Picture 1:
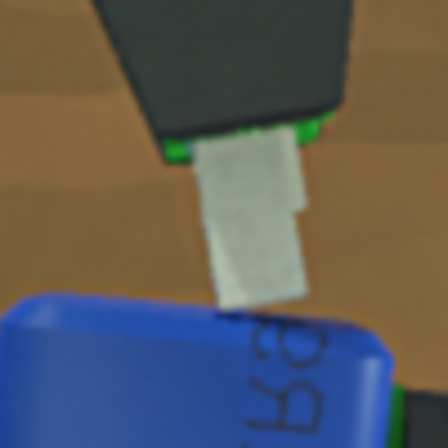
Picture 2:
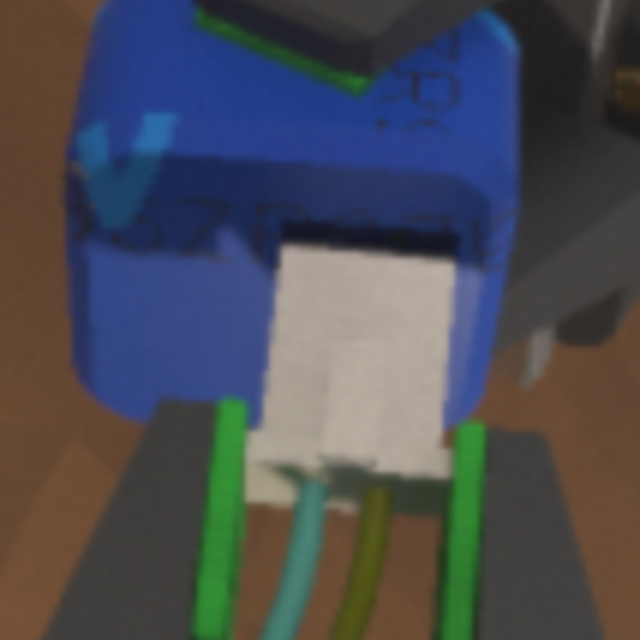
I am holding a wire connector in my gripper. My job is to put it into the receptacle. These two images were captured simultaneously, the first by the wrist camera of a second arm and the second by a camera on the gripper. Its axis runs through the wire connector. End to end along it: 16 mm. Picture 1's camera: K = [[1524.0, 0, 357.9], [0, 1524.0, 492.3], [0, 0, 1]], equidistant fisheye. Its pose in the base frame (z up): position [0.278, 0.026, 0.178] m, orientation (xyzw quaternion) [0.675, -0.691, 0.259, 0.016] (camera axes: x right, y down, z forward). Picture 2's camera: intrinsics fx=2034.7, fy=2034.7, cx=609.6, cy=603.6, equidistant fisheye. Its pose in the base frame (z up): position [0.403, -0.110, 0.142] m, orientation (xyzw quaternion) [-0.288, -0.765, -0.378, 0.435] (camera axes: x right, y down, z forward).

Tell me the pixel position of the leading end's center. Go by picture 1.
(261, 305)
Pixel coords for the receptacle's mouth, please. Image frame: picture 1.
(260, 319)
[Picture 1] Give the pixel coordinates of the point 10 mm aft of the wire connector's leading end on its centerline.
(241, 183)
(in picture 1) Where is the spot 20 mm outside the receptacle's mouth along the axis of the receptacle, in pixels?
(286, 73)
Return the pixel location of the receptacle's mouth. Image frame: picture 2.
(367, 262)
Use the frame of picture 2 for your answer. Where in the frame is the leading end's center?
(366, 274)
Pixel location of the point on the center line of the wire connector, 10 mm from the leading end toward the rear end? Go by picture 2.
(353, 410)
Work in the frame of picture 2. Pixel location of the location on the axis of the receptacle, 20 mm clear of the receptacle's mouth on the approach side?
(356, 499)
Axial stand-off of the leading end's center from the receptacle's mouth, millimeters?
1 mm
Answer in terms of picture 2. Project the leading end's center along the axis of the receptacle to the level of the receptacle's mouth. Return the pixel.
(367, 262)
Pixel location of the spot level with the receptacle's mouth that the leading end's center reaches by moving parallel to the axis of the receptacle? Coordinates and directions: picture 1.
(260, 319)
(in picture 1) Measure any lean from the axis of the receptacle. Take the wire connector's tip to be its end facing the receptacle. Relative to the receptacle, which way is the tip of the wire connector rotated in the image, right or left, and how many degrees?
Right, 16 degrees
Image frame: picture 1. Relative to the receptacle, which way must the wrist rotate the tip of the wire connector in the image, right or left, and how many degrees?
Left, 16 degrees
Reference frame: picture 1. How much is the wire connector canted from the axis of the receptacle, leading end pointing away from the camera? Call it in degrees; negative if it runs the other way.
-1
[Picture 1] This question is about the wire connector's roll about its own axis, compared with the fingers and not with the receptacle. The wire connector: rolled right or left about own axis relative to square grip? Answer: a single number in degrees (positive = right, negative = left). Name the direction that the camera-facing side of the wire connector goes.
0
